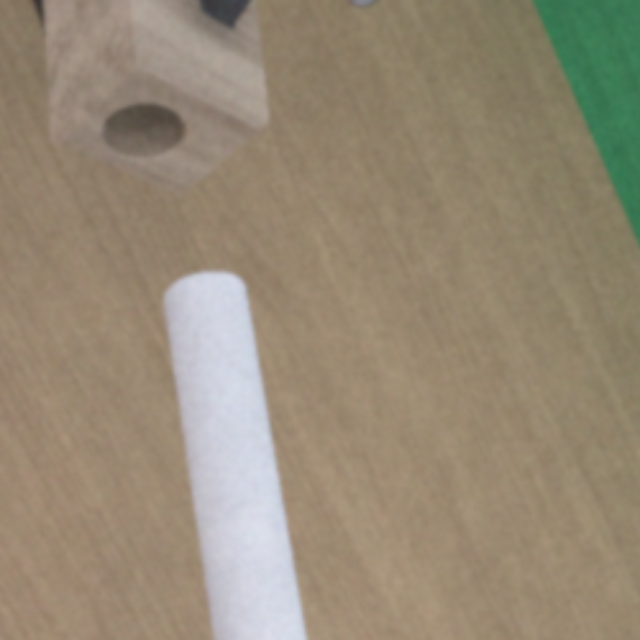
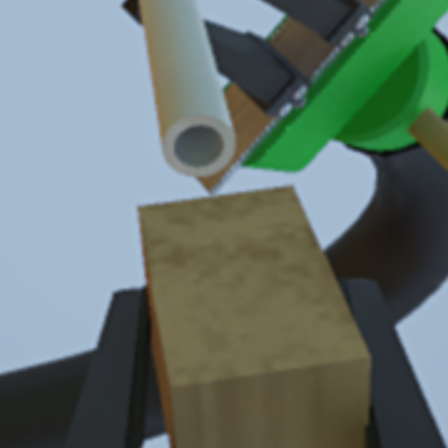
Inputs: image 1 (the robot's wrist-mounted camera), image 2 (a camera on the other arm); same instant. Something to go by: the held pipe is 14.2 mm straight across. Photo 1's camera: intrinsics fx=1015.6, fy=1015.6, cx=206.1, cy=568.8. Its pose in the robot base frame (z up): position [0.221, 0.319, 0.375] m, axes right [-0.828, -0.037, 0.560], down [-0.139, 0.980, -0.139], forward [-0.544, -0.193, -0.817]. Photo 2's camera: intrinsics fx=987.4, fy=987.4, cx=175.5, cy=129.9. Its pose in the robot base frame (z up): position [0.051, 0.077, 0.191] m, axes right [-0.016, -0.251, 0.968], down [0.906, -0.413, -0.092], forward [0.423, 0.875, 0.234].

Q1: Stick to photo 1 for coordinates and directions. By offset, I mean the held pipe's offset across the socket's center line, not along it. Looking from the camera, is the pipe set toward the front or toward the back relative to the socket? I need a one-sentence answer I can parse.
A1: It is set toward the back.
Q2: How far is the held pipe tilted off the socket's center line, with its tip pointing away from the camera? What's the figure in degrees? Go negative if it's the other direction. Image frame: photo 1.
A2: 0
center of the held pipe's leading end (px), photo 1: (204, 294)
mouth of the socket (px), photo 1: (143, 133)
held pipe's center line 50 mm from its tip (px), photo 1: (249, 574)
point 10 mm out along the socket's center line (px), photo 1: (147, 183)
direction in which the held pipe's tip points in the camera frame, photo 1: [-0.14, -0.96, 0.25]
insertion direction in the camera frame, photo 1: [-0.08, -0.96, 0.25]
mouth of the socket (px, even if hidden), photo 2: (213, 280)
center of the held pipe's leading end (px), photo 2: (198, 146)
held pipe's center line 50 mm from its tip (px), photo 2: (174, 31)
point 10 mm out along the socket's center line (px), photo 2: (204, 245)
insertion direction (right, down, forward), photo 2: [0.13, 0.48, -0.87]
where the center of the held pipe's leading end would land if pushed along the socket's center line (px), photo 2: (227, 238)
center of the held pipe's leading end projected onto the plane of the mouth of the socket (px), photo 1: (190, 142)
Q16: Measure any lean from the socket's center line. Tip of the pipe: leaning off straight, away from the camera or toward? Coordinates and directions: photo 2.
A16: Away
